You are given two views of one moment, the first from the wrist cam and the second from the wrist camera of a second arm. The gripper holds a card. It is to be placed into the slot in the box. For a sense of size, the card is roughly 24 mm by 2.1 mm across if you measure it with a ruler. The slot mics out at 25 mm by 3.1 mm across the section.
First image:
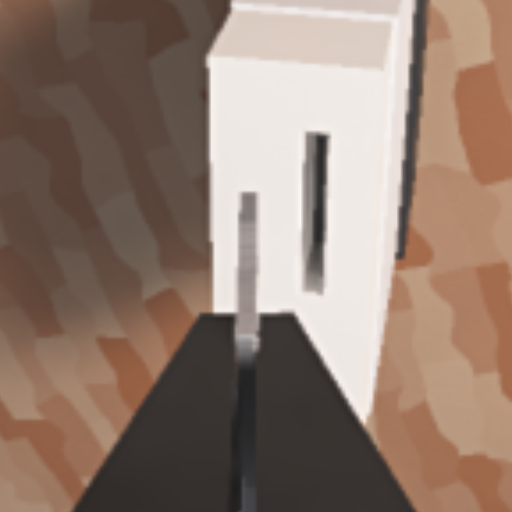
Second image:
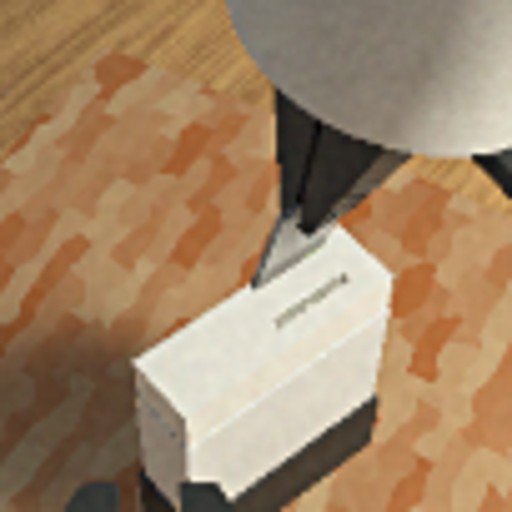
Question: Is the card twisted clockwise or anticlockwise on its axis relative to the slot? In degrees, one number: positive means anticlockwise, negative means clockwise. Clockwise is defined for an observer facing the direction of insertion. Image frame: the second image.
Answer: 1.8
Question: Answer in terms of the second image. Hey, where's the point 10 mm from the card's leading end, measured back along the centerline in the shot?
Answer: (296, 245)
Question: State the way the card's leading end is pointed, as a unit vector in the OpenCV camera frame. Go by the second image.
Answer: [-0.16, 0.42, 0.89]
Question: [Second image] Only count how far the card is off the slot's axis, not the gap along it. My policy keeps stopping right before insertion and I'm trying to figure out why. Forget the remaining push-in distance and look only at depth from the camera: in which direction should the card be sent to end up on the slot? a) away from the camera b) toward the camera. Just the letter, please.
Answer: b
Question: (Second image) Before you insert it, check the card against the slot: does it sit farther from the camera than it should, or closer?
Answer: Farther
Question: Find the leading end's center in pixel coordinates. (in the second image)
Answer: (286, 266)
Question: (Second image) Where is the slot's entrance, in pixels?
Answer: (310, 299)
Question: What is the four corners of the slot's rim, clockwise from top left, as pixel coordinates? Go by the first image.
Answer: (303, 133), (327, 135), (321, 296), (299, 293)
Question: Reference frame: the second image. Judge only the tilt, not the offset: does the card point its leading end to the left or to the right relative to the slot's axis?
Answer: left
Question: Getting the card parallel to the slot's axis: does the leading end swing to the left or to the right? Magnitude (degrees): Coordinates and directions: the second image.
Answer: right, 11.2°
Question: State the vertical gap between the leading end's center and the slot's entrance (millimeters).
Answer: 10.3 mm
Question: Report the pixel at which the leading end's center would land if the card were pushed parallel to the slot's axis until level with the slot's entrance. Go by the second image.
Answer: (285, 289)
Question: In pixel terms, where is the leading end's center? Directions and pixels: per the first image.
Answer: (250, 277)
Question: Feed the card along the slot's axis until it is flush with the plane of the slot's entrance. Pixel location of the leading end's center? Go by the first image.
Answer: (265, 232)
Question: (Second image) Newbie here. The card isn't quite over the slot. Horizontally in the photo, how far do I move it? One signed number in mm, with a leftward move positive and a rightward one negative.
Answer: -6.6 mm
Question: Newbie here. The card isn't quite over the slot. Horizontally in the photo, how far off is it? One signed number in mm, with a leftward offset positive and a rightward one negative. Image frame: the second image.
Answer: +6.6 mm
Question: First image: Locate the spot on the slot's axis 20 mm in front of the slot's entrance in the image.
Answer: (288, 309)
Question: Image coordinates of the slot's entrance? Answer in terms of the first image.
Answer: (312, 218)
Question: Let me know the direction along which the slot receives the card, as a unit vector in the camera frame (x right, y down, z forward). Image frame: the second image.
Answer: [0.02, 0.49, 0.87]
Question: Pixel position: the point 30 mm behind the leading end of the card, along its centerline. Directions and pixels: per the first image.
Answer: (249, 421)
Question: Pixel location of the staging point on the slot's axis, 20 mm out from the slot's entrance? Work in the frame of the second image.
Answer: (314, 253)
